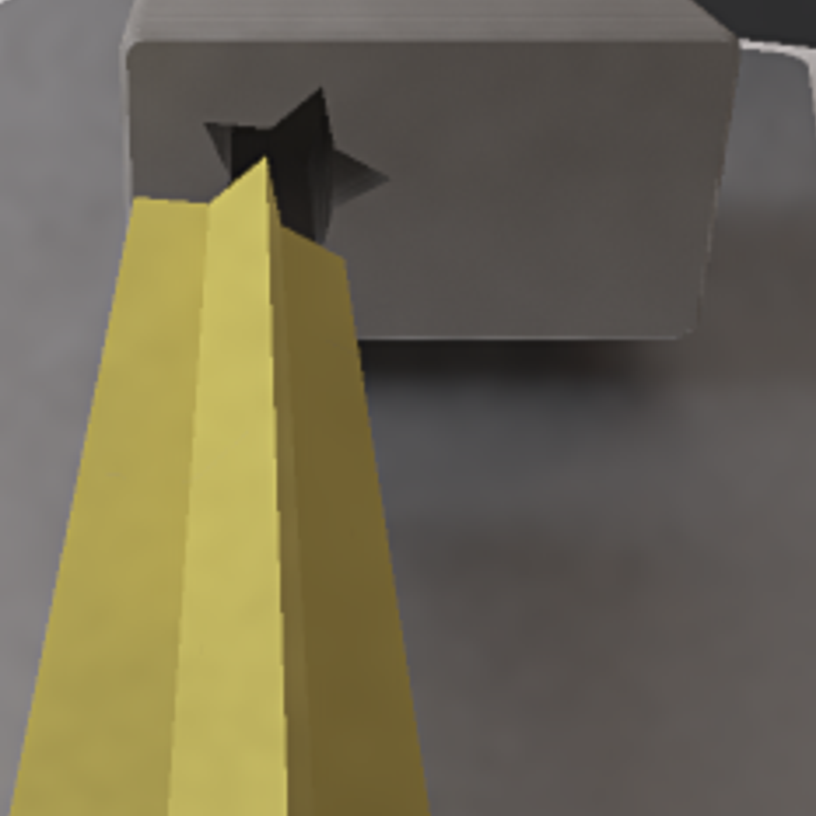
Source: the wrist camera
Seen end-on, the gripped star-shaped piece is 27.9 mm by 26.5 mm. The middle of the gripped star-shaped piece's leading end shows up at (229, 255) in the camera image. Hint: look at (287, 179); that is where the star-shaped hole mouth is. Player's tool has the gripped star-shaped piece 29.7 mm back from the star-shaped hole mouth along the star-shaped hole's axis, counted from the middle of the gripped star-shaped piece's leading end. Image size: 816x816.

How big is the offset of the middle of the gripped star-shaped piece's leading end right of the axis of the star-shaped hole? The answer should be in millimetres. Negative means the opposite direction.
-8.3
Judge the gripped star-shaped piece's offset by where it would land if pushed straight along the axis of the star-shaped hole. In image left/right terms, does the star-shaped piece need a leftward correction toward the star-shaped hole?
No
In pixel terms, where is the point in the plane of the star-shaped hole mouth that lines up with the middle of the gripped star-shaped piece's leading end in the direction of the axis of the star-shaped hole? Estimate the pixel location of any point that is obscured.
(232, 165)
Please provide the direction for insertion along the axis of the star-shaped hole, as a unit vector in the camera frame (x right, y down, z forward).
[0.00, -0.39, 0.92]
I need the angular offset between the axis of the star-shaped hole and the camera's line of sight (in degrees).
24
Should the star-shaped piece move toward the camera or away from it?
away
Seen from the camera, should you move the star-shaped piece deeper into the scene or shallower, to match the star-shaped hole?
Deeper
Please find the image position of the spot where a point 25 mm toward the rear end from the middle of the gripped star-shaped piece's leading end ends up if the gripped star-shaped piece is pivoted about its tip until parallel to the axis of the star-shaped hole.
(226, 358)
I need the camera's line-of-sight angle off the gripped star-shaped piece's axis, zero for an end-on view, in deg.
27
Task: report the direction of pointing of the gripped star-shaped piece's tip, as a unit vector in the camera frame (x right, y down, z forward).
[0.00, -0.39, 0.92]
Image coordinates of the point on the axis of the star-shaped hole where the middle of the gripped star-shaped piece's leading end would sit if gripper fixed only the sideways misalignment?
(294, 270)
